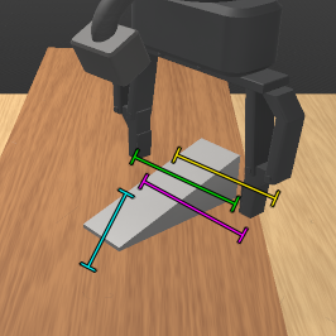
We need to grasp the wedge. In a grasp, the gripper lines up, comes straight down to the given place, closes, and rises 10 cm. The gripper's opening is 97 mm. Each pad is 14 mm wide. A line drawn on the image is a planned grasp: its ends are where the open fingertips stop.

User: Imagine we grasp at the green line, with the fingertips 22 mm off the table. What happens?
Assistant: It's held firmly, and lifts cleanly.
